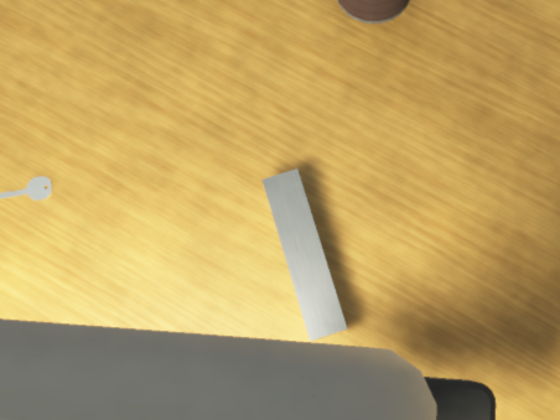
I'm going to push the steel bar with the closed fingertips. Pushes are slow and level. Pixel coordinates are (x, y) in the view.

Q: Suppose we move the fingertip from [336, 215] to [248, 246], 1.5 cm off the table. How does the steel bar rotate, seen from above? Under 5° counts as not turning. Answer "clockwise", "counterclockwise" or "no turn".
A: counterclockwise
